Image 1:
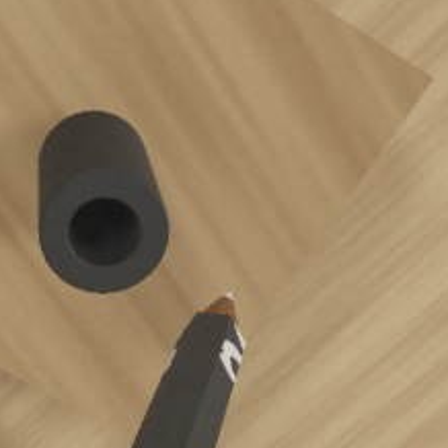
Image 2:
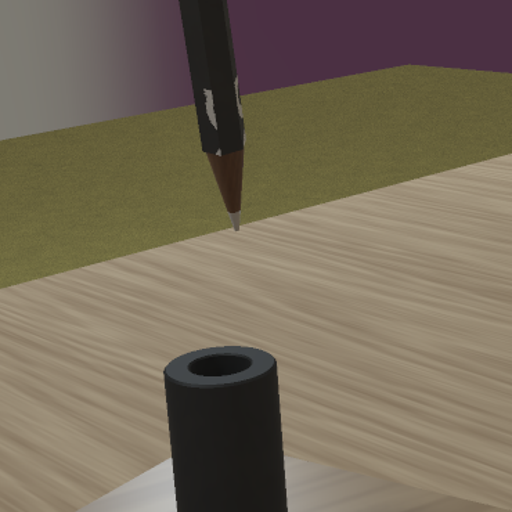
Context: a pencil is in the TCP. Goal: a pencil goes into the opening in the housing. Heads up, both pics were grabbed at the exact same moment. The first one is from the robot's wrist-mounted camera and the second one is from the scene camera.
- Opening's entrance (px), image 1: x=104, y=233
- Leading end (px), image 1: x=228, y=294
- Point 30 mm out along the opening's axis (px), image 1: x=117, y=312
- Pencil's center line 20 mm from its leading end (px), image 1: x=207, y=352
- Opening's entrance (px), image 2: x=220, y=364
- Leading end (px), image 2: x=237, y=230
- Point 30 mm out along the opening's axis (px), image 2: x=204, y=185
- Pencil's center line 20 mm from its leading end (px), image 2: x=221, y=124
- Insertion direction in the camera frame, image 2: [0.06, 0.96, 0.27]
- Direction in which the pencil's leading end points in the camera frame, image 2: [0.09, 0.86, 0.51]
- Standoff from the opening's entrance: 19 mm
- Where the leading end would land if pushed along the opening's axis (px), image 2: x=245, y=333
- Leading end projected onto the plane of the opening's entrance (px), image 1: x=209, y=247

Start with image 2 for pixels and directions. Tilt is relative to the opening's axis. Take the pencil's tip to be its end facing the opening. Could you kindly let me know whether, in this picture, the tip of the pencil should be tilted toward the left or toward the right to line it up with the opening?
The tip should be tilted toward the left.

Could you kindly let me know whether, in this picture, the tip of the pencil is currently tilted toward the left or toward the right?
The tip is tilted toward the right.

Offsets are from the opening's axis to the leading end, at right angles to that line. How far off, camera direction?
14 mm too far from the camera.

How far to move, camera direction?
14 mm toward the camera.

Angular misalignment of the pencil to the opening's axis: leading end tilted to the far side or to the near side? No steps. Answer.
Far side

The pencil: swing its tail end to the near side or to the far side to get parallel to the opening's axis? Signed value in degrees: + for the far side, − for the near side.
+15

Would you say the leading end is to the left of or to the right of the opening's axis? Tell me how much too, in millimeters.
Right, 5 mm

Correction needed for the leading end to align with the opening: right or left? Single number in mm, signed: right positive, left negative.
-5

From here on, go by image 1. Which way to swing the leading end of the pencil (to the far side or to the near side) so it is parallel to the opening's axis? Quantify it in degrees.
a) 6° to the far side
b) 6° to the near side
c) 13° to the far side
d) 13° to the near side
b

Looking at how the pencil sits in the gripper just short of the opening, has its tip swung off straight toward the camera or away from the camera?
Its tip has swung 6° away from the camera.
